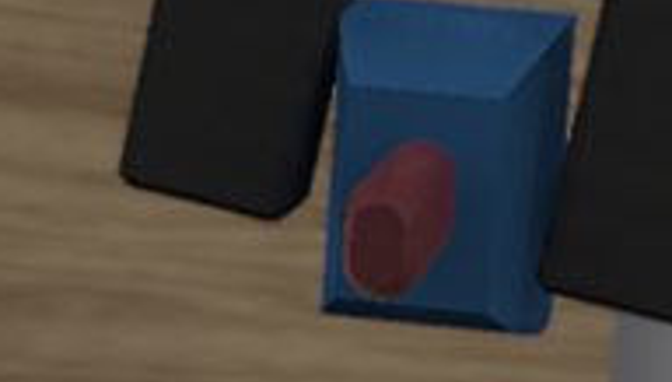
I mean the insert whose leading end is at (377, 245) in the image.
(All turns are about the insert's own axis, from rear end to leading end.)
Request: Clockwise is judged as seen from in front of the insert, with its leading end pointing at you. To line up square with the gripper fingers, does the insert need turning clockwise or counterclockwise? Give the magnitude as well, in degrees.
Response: clockwise, 8.6 deg
